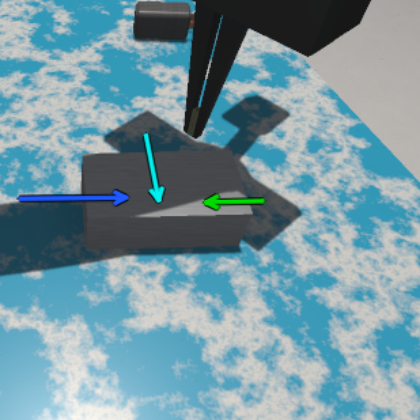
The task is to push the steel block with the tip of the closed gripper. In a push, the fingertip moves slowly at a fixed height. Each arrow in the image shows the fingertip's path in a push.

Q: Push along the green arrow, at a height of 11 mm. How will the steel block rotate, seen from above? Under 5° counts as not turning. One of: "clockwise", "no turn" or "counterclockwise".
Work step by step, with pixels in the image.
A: The push goes from [262, 201] to [206, 202].
In the image, it goes mostly left.
The center of mass is at [159, 199]. Projected to the push's height, it's at [158, 203].
The push's line passes through the center of mass.
Pushing left, through the center of mass, slides it with almost no turn.
Answer: no turn
